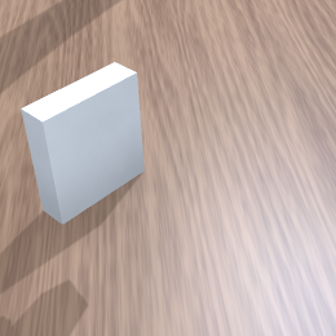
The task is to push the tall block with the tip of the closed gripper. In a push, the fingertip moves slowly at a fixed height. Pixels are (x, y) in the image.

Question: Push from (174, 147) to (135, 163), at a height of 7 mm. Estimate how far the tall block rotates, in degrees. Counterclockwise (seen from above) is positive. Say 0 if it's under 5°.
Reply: 0
